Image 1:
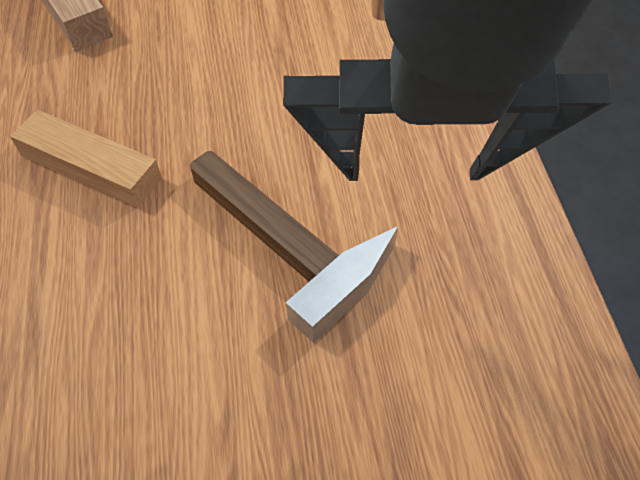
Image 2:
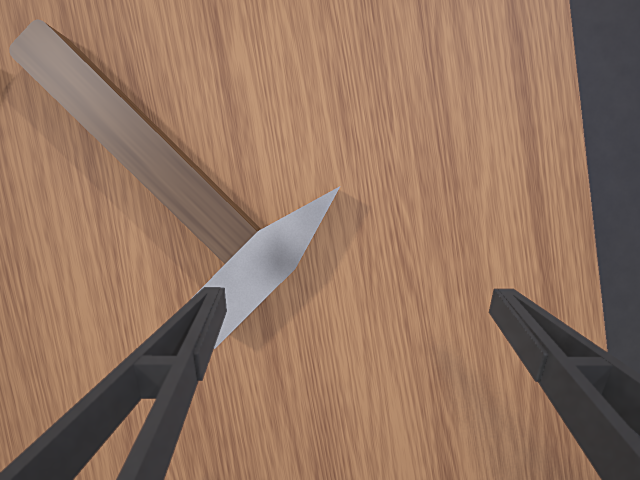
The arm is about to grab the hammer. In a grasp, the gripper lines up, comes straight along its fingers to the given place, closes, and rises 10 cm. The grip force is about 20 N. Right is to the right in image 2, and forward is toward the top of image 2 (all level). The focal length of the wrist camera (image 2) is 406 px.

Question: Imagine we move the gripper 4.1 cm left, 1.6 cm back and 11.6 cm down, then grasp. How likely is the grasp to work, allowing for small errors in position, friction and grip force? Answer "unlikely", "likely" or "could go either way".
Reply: unlikely

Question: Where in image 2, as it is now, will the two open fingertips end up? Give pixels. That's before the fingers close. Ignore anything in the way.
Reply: [197, 280] and [319, 281]

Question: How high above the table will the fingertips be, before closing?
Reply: 1.1 cm

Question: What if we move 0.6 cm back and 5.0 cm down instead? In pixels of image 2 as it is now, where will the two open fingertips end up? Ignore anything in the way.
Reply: [256, 285] and [431, 286]

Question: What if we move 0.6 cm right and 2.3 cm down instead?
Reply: [263, 282] and [477, 283]
